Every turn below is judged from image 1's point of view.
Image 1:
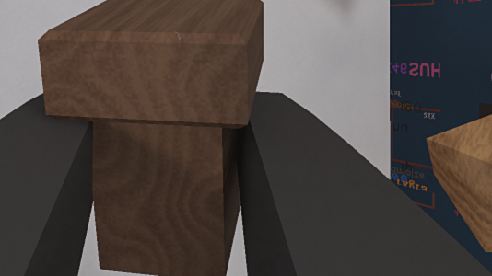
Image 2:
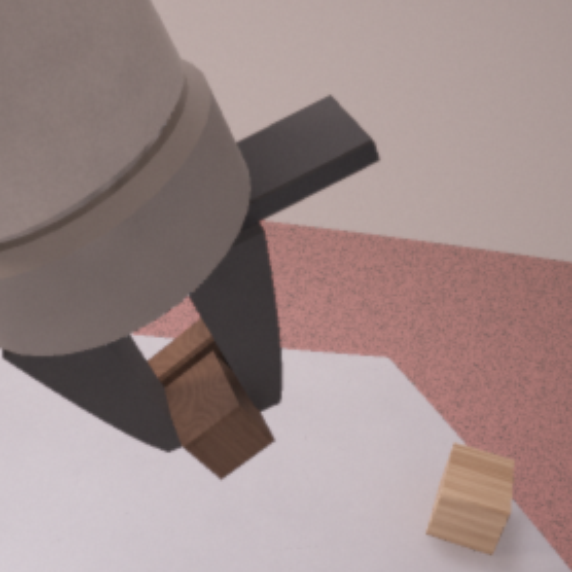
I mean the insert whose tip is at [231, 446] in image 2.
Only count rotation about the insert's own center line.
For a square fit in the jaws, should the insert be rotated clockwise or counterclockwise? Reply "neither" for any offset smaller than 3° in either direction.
counterclockwise
